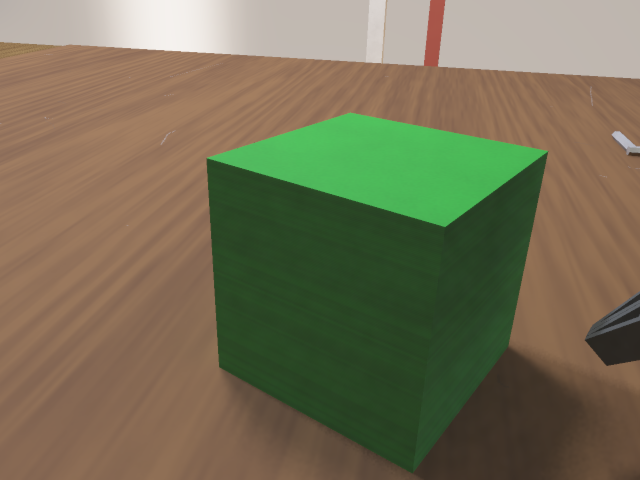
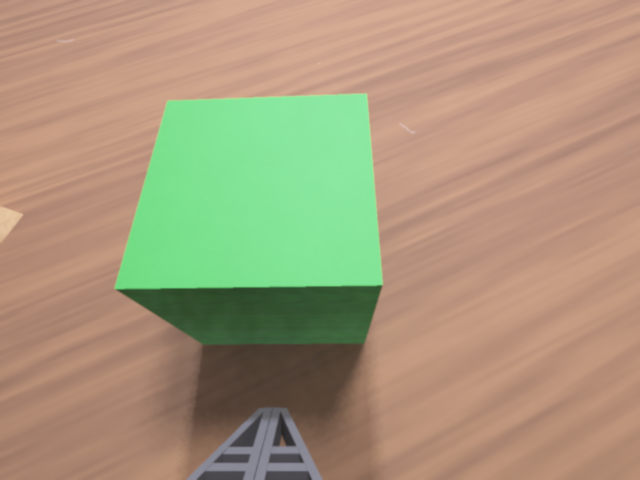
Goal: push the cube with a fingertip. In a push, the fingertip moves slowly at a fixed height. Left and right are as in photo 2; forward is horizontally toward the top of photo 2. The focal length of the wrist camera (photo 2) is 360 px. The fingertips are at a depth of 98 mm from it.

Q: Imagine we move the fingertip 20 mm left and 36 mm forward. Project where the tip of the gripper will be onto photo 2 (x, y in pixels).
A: (216, 293)

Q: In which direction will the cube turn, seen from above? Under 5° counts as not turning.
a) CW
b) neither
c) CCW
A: a

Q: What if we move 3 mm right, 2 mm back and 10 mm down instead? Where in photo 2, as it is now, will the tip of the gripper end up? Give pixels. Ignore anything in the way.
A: (288, 428)

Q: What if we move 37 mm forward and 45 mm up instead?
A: (249, 217)
